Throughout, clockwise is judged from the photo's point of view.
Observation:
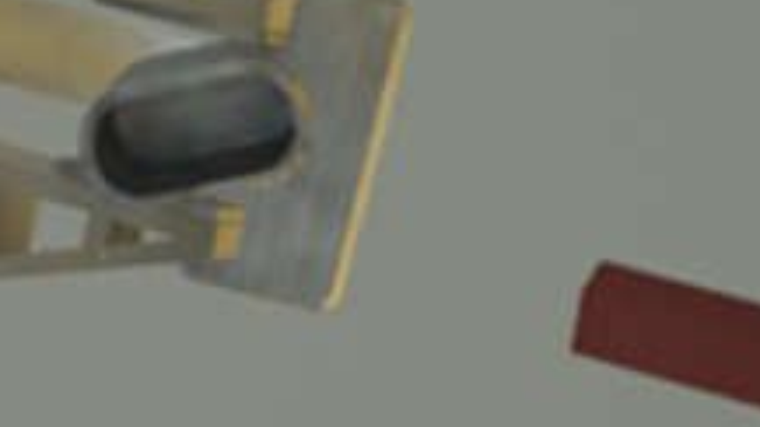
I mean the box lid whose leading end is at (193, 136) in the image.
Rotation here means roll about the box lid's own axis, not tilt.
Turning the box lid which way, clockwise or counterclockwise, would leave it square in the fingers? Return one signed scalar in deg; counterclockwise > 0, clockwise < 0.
-26
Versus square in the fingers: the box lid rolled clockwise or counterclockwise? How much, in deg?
counterclockwise, 26°
